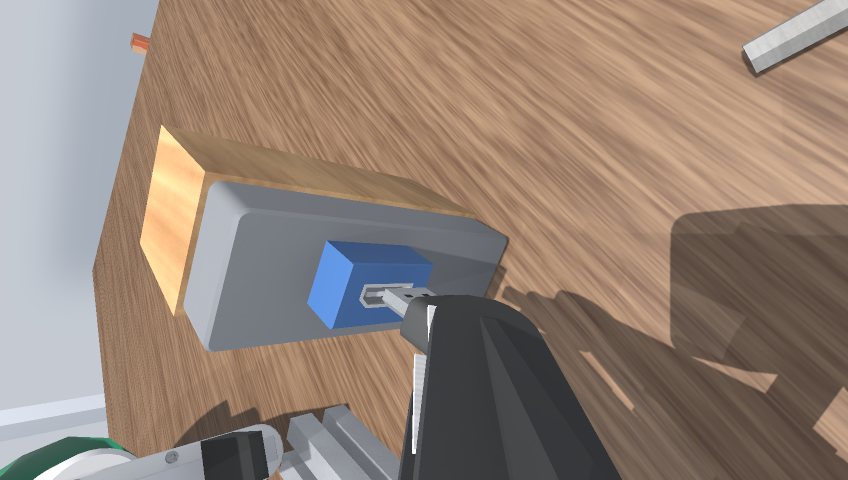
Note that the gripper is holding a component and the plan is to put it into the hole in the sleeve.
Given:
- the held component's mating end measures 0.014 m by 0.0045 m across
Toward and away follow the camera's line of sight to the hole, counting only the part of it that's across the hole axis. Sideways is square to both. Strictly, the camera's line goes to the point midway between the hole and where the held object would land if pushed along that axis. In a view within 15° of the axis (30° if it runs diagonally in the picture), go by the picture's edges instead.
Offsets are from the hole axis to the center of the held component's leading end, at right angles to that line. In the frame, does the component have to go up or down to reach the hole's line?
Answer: It has to go down in the frame.

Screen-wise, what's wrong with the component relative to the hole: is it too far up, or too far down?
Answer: It's too far up on the screen.

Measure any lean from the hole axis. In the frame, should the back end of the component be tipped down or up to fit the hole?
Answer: down
